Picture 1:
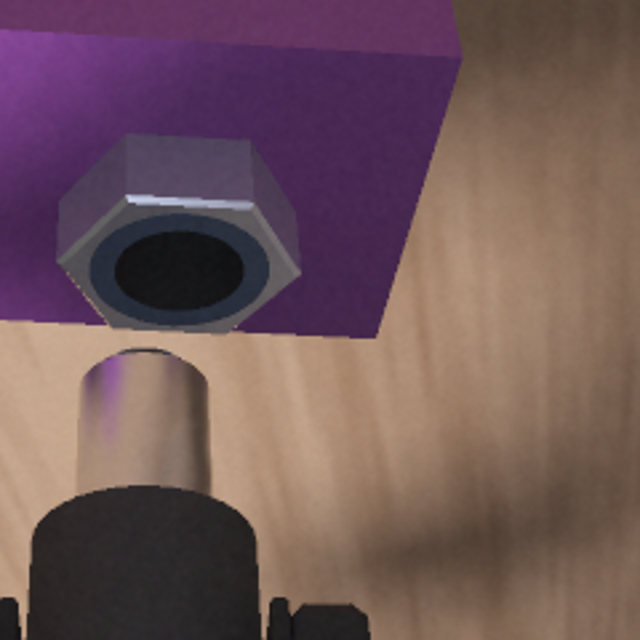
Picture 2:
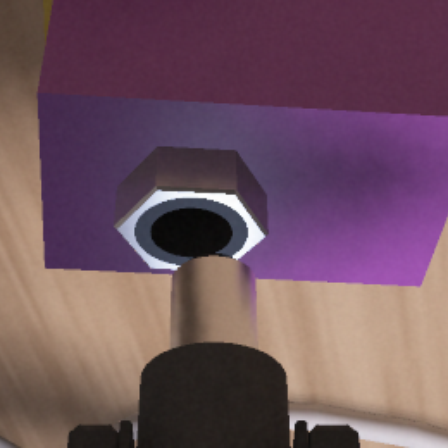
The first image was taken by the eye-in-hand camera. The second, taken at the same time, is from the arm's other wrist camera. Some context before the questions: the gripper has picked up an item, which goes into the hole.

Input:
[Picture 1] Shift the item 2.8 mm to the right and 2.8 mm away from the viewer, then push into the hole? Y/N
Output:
No. That move goes the wrong way. Move the item 2.8 mm to the right and 2.8 mm toward the viewer. Then slide it straight in.
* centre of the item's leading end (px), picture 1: [143, 373]
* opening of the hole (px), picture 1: [179, 271]
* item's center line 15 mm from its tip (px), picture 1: [143, 558]
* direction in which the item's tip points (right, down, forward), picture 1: [0.00, -0.68, 0.73]
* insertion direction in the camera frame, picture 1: [0.00, -0.68, 0.73]
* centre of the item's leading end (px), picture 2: [213, 270]
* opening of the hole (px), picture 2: [191, 232]
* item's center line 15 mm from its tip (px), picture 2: [213, 389]
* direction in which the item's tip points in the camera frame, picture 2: [0.00, -0.68, 0.73]
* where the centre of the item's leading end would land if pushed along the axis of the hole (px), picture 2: [213, 218]
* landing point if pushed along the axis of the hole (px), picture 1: [143, 294]

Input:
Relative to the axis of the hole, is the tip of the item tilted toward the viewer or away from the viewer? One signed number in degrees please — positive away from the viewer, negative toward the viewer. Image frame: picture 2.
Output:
0
